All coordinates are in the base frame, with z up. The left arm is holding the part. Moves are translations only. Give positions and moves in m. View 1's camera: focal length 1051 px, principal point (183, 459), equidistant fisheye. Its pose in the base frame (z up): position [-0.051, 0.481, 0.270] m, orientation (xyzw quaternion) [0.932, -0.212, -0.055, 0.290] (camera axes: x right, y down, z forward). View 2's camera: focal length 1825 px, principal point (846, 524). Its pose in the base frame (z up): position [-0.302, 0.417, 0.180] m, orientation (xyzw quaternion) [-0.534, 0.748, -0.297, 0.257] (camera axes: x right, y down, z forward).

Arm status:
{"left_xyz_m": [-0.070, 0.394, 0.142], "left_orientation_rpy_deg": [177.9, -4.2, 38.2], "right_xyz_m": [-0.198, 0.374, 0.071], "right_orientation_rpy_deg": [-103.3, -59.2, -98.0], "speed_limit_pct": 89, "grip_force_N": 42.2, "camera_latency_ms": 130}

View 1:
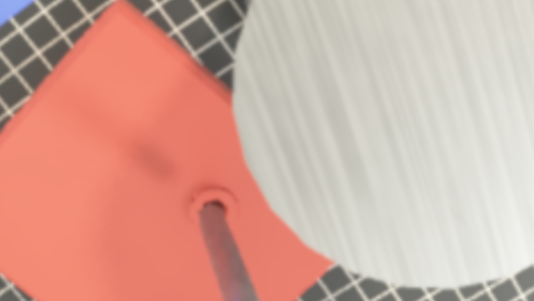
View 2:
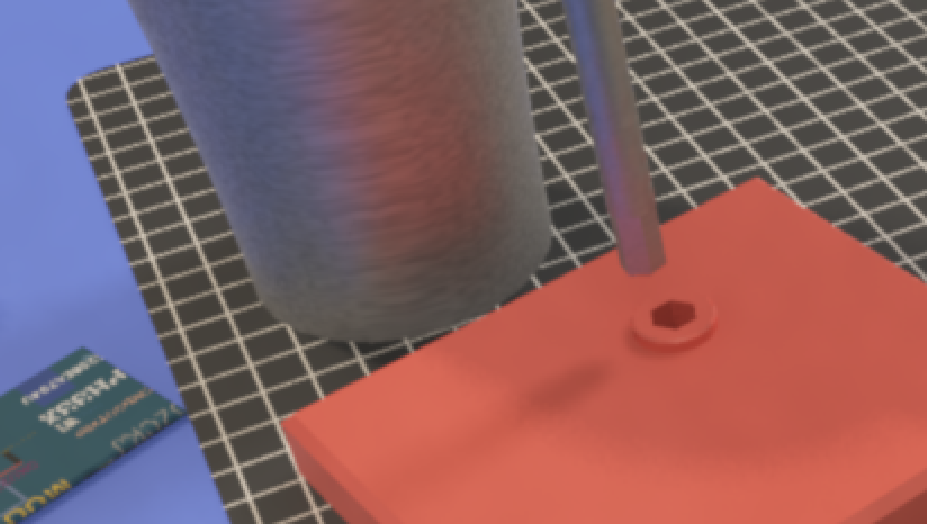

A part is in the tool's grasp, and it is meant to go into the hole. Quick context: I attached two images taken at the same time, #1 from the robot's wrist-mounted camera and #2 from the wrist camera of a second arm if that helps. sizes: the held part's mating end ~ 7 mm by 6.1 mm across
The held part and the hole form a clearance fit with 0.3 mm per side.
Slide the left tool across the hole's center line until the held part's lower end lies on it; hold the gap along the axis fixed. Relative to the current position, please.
[0.000, -0.003, 0.000]
